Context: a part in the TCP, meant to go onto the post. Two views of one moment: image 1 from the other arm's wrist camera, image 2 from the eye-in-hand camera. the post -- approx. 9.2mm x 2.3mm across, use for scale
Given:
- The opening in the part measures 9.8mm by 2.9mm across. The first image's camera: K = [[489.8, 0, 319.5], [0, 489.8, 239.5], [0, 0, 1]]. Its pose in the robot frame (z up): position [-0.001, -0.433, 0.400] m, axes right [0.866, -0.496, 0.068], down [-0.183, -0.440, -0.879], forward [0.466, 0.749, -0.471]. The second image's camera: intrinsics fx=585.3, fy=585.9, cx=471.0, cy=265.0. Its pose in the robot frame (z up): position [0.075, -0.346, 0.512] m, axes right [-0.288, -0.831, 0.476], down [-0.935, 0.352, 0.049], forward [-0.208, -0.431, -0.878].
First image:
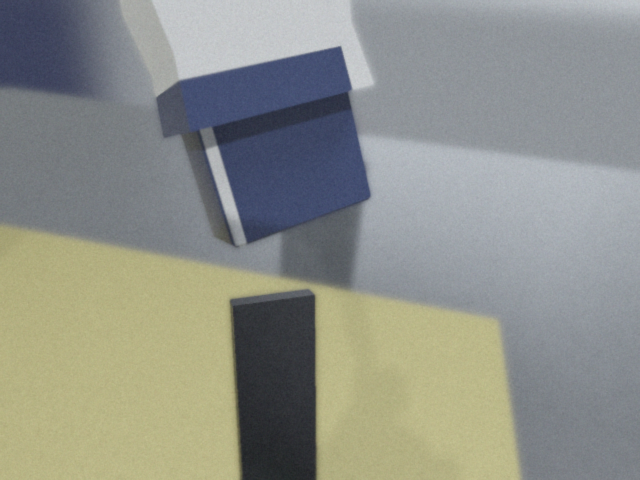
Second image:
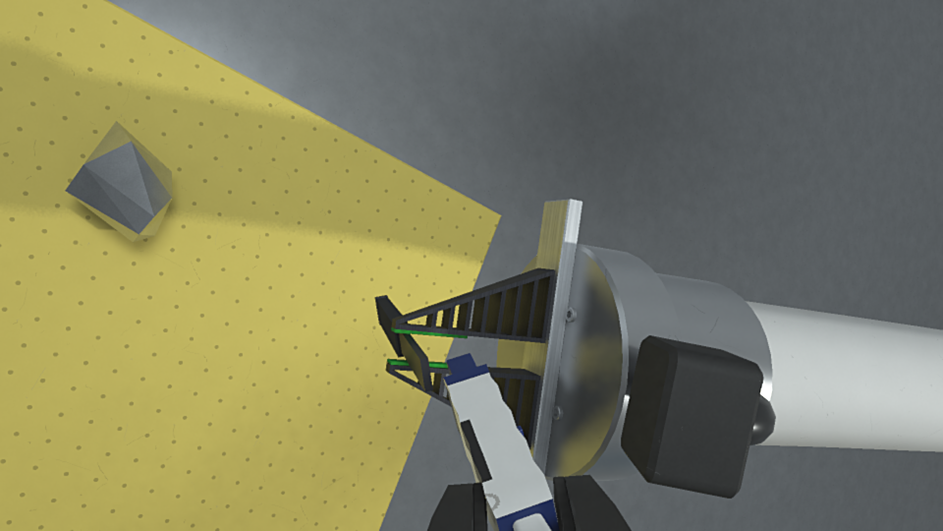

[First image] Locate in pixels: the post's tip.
(272, 296)
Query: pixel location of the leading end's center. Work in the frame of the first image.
(293, 219)
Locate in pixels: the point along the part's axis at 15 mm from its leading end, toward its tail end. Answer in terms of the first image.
(246, 44)
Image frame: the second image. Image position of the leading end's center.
(463, 378)
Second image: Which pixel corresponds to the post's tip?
(426, 374)
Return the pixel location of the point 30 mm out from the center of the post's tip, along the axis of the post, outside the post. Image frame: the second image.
(450, 410)
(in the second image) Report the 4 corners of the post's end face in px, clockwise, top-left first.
(420, 359), (428, 357), (433, 390), (425, 392)
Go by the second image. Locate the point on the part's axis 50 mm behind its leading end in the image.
(522, 517)
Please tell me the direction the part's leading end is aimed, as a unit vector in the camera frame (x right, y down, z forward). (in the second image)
[-0.22, -0.31, 0.92]
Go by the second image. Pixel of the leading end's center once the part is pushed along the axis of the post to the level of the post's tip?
(455, 368)
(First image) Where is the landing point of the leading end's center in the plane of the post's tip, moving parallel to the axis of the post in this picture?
(295, 324)
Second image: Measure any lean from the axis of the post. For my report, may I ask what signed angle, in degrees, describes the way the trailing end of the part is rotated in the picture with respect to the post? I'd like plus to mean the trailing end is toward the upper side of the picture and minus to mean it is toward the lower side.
-14°
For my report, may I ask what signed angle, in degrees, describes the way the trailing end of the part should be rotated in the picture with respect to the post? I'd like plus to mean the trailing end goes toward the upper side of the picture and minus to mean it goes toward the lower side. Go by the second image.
+14°
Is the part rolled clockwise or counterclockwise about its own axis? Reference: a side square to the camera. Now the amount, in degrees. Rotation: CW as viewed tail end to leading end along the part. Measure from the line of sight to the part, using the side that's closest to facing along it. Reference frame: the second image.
Clockwise, 7°
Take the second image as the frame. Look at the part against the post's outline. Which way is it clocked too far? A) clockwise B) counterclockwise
B
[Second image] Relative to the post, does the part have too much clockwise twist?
No.
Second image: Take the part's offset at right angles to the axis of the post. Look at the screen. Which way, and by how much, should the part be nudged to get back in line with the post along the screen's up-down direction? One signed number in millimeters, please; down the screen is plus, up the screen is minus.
+1 mm
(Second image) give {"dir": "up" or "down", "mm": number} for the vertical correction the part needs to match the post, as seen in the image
{"dir": "down", "mm": 1}
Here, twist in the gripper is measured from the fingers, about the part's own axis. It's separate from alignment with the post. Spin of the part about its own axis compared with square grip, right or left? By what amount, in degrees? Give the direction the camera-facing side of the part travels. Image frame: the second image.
Left, 8°
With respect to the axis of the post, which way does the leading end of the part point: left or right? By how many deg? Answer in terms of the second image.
Right, 1°
